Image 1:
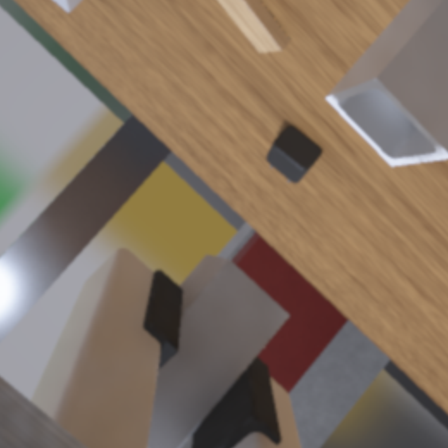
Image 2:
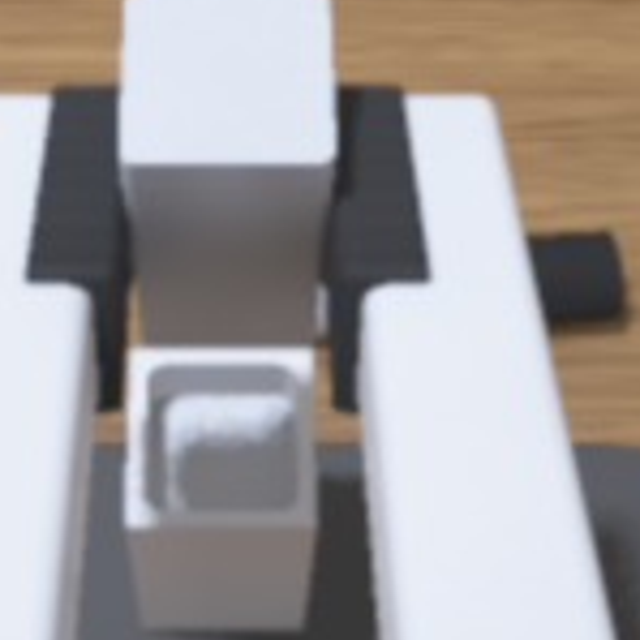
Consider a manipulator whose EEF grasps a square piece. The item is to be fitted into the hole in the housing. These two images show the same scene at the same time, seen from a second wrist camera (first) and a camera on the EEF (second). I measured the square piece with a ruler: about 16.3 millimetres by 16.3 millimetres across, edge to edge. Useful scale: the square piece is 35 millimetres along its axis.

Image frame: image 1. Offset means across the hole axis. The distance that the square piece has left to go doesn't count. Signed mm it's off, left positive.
0.8 mm

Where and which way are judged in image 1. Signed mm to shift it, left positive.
-0.8 mm

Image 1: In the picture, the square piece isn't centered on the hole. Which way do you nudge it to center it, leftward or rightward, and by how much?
Rightward, 0.8 mm
